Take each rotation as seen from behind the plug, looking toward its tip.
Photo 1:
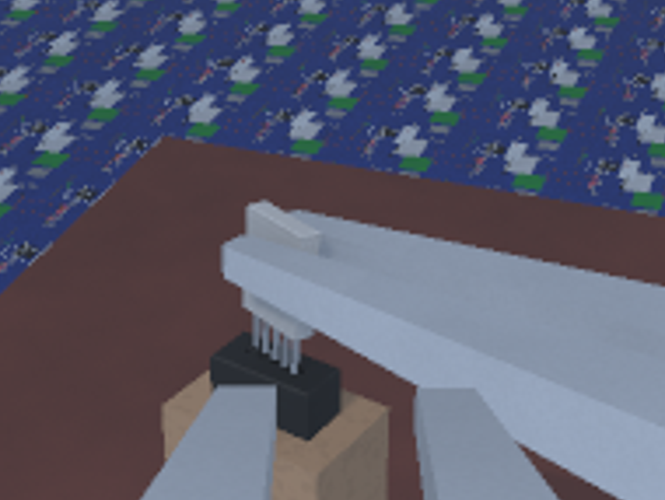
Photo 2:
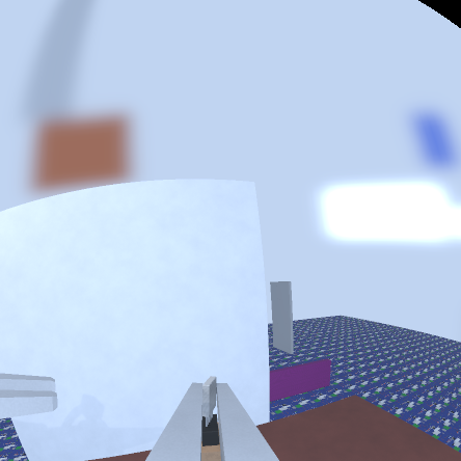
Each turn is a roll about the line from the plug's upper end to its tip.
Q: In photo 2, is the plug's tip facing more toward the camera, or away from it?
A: Away
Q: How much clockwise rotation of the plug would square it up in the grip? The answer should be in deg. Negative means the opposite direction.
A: -17
